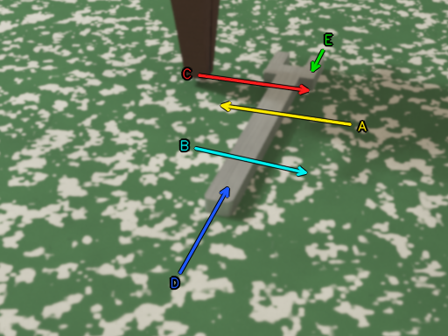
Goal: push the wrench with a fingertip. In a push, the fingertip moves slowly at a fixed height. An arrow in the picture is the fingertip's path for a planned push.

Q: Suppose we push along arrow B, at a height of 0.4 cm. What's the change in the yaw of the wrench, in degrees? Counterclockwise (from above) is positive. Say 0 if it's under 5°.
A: 28

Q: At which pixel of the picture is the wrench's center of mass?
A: (268, 115)
